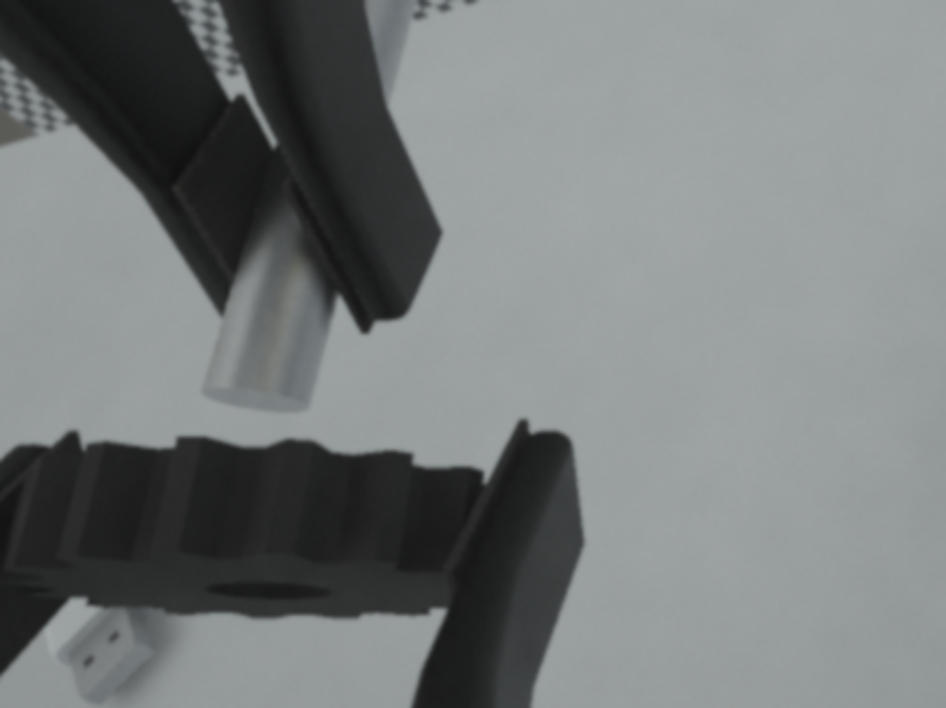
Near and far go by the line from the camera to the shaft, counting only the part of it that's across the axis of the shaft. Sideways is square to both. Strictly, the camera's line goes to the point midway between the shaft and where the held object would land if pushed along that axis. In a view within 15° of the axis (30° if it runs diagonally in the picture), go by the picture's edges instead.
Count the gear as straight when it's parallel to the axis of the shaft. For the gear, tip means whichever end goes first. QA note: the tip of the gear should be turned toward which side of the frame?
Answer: Right
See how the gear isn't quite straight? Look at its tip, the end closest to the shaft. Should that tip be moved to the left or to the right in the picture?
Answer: Right
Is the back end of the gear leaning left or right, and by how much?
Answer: Right, 4°
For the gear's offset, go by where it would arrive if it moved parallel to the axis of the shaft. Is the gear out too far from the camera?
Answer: No
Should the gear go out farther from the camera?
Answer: Yes
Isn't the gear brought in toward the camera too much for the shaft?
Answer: Yes
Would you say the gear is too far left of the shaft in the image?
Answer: No
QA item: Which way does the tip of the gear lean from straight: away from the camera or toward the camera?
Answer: The tip leans 4° away from the camera.
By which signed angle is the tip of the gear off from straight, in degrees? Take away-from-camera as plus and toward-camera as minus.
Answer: +4°
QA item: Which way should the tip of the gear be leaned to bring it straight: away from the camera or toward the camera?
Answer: The tip should be leaned 4° toward the camera.
